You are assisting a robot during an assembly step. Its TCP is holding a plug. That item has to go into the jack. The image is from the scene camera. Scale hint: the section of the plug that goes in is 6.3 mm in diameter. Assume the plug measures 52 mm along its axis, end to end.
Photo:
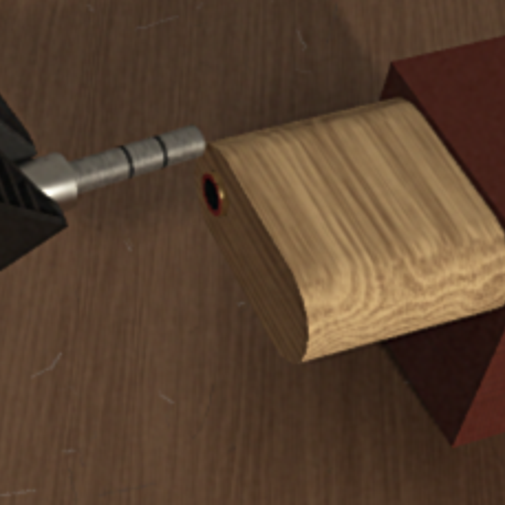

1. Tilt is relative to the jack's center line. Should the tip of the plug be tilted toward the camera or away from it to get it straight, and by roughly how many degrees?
Toward the camera, 7°
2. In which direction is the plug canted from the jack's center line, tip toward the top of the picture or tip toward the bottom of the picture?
Up
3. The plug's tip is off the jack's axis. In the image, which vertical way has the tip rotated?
Up
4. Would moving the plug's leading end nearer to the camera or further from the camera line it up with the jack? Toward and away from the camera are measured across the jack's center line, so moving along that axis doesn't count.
Further
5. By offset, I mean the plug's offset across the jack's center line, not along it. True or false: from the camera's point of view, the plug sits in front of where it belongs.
True
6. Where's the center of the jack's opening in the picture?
(211, 194)
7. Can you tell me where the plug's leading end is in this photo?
(199, 139)
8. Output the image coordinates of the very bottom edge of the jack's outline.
(215, 211)
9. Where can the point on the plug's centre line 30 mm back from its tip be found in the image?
(62, 181)
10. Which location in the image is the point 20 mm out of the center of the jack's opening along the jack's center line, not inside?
(119, 217)
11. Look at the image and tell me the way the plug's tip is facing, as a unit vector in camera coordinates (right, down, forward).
[0.91, -0.23, 0.35]
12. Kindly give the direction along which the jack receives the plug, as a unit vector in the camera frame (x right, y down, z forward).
[0.95, -0.19, 0.24]
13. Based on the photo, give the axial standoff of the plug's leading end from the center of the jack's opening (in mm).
5.2 mm
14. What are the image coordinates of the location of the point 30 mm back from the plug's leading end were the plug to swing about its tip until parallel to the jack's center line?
(54, 173)
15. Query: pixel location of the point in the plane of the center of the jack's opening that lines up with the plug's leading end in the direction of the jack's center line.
(223, 133)
